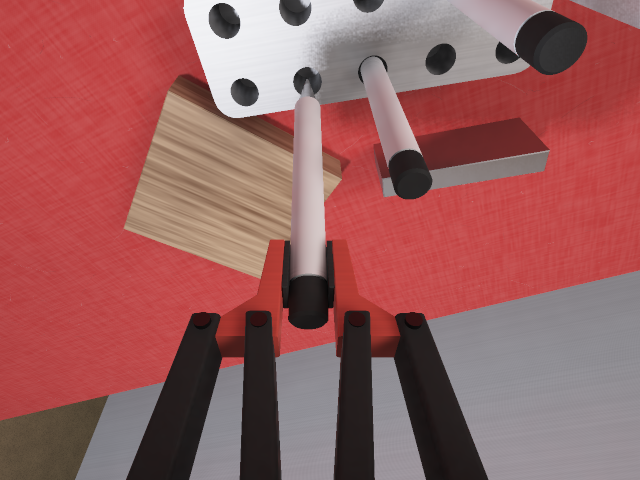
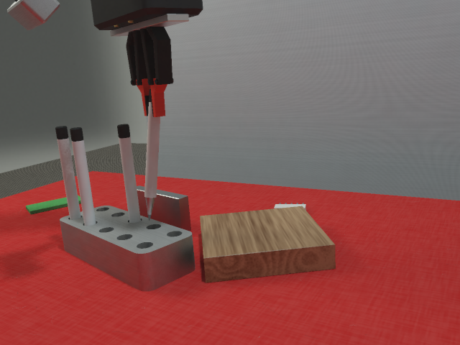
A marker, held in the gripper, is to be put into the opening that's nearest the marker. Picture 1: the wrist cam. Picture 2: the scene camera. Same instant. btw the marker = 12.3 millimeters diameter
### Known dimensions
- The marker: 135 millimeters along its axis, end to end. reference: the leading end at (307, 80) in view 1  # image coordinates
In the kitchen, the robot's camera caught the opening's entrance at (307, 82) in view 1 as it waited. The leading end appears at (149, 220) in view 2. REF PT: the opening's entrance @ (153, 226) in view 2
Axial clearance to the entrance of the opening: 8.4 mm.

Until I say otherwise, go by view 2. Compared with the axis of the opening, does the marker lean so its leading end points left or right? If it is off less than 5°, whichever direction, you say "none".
Left

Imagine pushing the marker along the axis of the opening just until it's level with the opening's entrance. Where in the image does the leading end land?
(150, 227)

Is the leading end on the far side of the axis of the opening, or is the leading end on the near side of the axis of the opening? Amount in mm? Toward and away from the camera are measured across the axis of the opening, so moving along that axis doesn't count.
Near side, 1.6 mm

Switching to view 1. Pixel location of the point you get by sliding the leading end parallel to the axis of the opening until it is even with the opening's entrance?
(307, 74)

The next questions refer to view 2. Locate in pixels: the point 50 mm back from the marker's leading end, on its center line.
(151, 172)

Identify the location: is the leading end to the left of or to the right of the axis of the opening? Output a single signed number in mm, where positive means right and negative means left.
-3.8

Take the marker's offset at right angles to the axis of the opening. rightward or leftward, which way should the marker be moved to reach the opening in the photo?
rightward

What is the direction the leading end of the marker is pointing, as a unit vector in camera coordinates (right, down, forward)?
[-0.07, 0.99, 0.13]

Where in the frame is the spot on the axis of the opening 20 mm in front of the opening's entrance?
(151, 208)

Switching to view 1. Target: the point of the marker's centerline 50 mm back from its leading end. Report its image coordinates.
(307, 141)

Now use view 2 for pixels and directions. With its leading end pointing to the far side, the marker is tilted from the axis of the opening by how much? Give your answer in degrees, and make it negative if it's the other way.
-4

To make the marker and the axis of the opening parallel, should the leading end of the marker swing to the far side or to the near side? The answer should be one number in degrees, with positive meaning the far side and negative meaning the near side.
4
